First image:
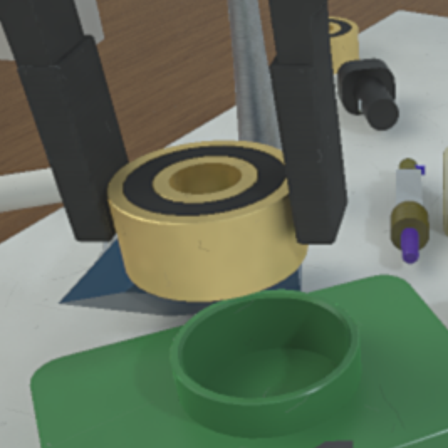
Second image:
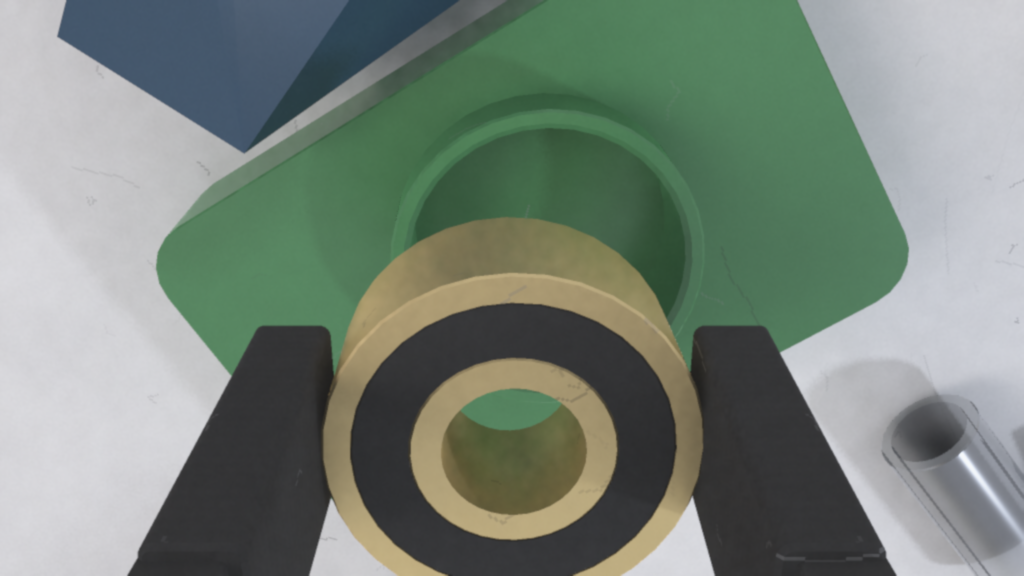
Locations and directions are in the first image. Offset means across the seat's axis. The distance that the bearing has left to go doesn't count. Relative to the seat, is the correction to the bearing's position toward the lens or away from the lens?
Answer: Away from the lens

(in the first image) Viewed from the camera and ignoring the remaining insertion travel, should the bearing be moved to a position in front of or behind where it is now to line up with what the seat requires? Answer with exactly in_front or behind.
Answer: behind

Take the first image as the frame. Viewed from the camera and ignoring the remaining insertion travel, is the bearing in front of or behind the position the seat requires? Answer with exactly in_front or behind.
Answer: in_front

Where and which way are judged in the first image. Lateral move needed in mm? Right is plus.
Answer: 8.2 mm
